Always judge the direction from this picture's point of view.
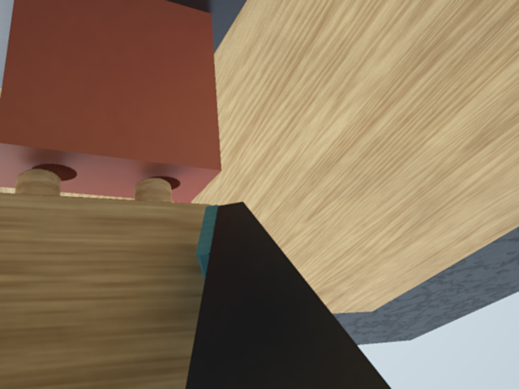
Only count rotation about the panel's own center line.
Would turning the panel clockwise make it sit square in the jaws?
no
